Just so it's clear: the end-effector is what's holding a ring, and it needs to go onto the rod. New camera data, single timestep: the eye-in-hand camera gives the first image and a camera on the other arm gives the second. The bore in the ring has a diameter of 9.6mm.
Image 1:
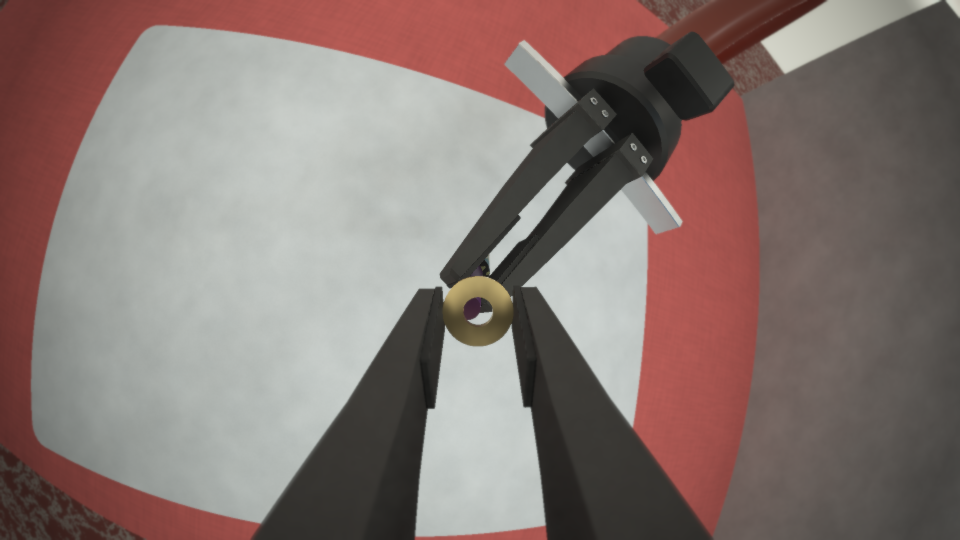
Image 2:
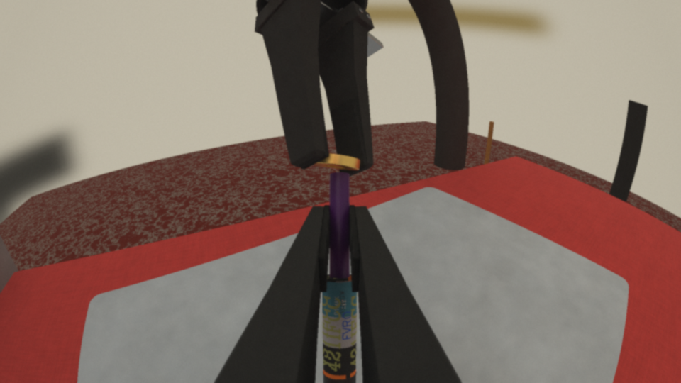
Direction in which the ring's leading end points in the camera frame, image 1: [0.00, -0.04, 1.00]
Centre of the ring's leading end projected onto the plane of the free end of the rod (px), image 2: (334, 173)
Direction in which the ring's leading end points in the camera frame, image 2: [-0.13, 0.99, 0.01]
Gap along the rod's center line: 3 mm
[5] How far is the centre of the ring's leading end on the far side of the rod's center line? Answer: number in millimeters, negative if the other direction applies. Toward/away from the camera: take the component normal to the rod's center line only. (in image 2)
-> -3
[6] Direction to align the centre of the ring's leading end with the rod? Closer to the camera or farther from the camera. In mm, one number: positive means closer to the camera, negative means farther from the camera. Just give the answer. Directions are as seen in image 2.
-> -3
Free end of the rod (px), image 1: (467, 307)
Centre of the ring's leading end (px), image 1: (478, 310)
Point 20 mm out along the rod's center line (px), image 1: (463, 332)
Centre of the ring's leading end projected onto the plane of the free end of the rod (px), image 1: (478, 307)
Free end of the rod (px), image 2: (339, 174)
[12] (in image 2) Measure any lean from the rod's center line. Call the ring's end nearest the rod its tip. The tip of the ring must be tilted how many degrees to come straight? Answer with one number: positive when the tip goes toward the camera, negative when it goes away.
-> +9°
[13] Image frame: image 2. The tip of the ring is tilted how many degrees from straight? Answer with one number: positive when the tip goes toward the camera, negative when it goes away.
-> -9°
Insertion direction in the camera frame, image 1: [0.02, -0.25, 0.97]
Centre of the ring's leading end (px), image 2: (334, 166)
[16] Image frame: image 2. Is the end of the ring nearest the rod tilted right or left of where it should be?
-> left
